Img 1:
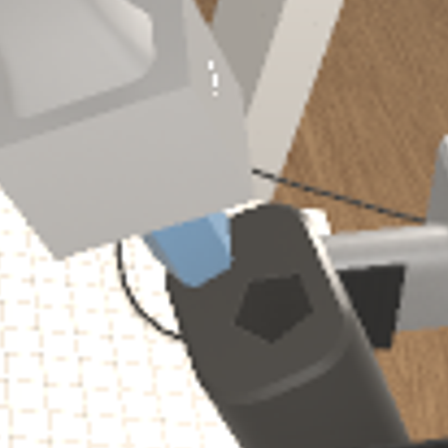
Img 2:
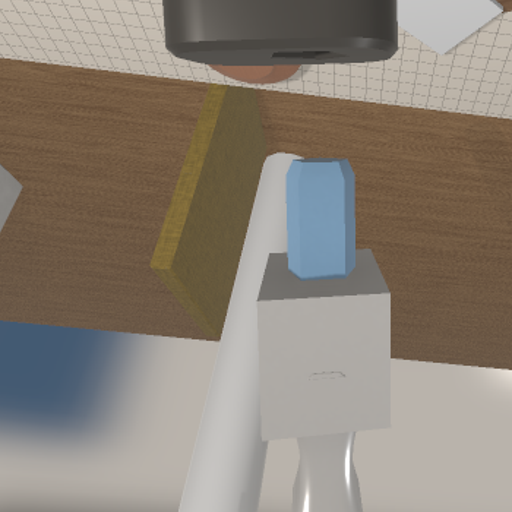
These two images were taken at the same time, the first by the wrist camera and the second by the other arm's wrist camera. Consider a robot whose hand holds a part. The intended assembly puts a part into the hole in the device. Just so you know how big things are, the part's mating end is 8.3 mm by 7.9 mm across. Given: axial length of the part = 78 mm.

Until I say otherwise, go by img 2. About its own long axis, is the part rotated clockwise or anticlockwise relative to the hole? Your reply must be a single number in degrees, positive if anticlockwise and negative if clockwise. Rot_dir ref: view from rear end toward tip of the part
-12
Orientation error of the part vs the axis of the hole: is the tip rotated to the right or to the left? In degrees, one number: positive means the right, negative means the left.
1
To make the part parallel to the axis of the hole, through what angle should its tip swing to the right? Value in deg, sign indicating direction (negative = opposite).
-1
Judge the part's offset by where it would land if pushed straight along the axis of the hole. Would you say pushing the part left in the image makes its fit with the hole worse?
No
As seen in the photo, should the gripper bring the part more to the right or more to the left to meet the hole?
It should bring it more to the left.
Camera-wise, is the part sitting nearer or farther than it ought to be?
farther
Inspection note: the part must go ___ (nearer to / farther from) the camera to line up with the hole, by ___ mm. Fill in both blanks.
Nearer to, 3.7 mm
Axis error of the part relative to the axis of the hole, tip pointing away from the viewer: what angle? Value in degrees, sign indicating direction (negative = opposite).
-1
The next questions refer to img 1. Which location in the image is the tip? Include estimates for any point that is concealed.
(202, 258)
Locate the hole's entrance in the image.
(272, 306)
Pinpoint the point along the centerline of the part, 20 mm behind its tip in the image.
(122, 130)
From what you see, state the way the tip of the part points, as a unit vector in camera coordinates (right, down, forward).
[0.48, 0.48, 0.73]
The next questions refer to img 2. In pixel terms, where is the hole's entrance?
(307, 55)
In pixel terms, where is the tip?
(320, 160)
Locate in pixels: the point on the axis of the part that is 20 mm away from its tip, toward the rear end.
(323, 320)
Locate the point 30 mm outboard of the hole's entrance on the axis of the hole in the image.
(319, 318)
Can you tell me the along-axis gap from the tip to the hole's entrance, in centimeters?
1.18
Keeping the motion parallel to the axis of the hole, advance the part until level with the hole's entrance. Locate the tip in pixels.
(316, 59)
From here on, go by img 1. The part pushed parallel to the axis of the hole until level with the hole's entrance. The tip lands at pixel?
(240, 322)
